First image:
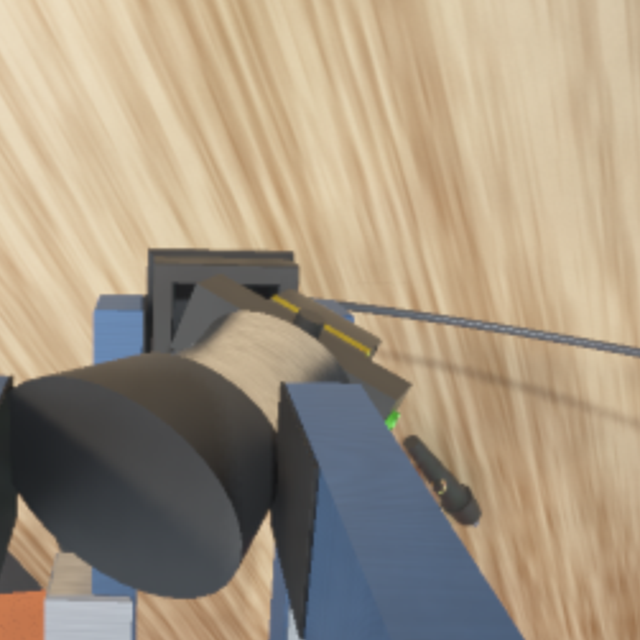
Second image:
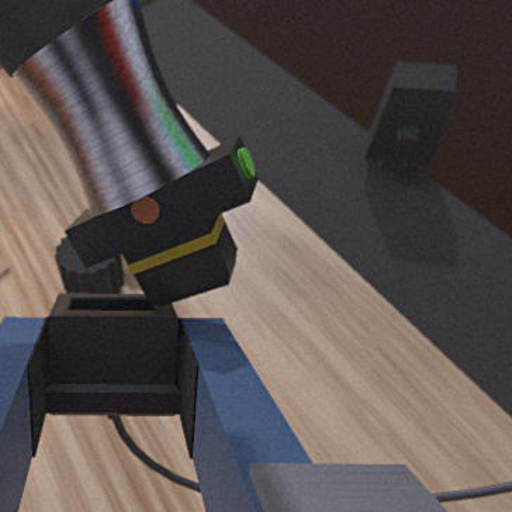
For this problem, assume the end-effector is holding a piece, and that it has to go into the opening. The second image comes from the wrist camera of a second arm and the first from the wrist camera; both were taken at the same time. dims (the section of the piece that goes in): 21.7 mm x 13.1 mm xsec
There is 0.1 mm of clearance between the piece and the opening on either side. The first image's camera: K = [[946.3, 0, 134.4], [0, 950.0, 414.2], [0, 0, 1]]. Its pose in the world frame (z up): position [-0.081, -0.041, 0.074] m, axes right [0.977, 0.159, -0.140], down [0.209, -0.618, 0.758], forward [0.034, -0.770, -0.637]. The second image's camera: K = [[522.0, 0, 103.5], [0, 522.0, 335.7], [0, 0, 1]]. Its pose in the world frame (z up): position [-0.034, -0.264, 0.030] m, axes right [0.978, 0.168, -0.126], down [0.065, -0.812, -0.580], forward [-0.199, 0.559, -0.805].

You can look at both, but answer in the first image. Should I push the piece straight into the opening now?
Not yet. Swing the piece's rear end 29.2 degrees right and 5.8 degrees toward the top of the picture, pivoting on its tip. Turn it 23.2 degrees counterclockwise, as seen from its rear end. Shift the piece 21 mm left and 3 mm toward the top of the picture. Then push it straight in.

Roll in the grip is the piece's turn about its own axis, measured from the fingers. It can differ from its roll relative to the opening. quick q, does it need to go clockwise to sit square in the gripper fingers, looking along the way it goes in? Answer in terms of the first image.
no

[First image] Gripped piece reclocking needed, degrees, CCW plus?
+21.3°
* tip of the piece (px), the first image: [327, 337]
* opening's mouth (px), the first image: [225, 316]
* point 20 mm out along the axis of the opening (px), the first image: [232, 330]
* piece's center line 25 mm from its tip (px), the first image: [282, 368]
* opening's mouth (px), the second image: [113, 303]
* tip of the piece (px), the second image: [197, 285]
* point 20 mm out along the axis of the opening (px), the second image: [113, 224]
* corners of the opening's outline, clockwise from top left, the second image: [72, 297], [153, 297], [157, 310], [68, 309]
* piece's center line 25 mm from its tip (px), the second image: [152, 195]
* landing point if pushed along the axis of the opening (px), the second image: [196, 306]
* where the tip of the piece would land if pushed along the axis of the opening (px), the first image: [322, 333]
